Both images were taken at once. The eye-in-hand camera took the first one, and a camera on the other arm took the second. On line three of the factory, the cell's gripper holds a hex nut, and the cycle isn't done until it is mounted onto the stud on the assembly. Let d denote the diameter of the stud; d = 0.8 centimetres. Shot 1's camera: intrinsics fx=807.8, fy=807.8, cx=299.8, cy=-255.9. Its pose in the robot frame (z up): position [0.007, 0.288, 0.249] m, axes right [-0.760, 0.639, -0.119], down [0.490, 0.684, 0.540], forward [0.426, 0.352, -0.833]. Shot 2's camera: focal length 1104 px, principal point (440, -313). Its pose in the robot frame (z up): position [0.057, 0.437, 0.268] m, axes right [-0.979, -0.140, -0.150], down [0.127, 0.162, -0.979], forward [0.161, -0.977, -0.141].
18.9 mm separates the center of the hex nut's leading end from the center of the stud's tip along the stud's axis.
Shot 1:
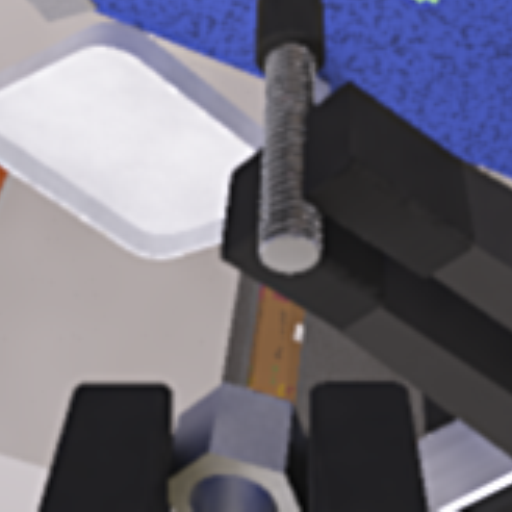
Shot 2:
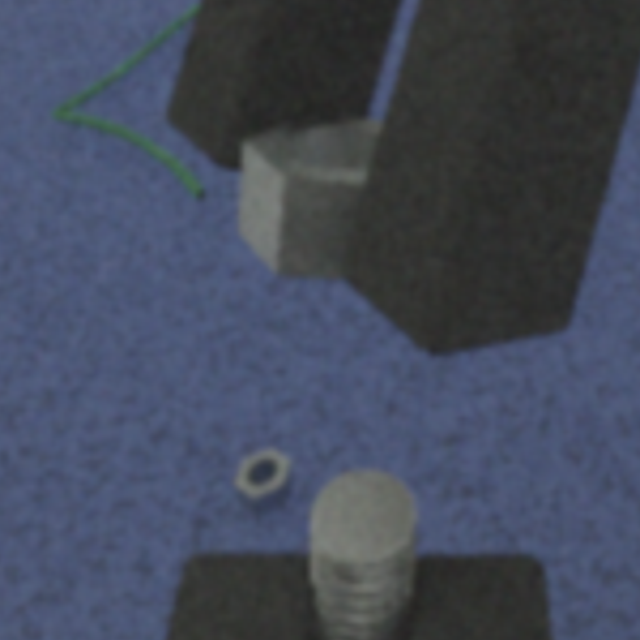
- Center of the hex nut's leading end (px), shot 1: (246, 431)
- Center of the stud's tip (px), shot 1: (290, 255)
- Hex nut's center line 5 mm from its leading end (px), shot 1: (237, 486)
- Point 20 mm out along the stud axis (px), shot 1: (289, 448)
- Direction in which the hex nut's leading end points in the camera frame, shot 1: [0.12, -0.27, 0.96]
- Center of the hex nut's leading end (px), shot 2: (336, 241)
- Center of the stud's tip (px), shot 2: (363, 512)
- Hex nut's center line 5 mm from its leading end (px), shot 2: (341, 172)
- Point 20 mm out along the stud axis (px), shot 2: (365, 266)
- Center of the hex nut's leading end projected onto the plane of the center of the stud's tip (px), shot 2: (336, 463)
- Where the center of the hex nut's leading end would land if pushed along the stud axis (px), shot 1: (253, 251)
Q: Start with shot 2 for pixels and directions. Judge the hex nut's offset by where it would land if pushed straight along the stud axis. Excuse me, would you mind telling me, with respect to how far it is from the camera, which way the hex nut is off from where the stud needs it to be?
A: Too far from the camera
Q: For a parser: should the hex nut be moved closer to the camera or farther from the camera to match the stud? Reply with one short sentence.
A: It should be moved closer to the camera.
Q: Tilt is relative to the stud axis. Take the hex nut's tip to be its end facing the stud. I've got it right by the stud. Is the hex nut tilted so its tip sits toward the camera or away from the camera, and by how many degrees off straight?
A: Tip toward the camera, 12°
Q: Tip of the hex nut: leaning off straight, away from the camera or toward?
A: Toward
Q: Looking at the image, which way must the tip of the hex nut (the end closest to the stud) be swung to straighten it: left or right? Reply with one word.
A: right
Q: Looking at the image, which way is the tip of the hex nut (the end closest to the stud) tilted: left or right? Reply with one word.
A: left
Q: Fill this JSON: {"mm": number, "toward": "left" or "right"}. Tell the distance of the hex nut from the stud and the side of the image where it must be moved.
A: {"mm": 2.0, "toward": "right"}
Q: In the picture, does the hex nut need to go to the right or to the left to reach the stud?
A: It needs to go to the right.
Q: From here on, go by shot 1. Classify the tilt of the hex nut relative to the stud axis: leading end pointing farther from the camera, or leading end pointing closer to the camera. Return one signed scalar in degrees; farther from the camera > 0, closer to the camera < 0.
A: 11
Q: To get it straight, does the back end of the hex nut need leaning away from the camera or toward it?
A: Away from the camera
